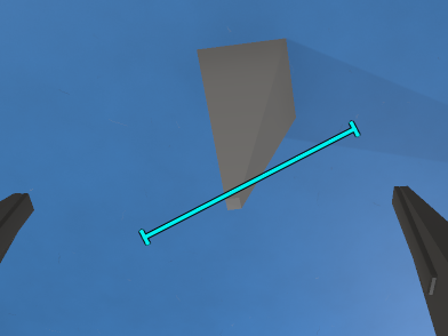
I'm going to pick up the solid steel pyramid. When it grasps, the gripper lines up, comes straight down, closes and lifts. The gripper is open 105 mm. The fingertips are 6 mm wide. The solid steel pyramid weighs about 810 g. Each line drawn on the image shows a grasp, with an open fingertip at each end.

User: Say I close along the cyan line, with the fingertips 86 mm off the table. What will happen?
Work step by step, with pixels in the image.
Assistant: Open fingertips: (144, 237) and (354, 128)
Way in: clear.
The fingers overlap it by 15 mm from their tips.
They meet a corner or a slope.
That's too steep for friction to hold.
Answer: It slips out as the fingers close.
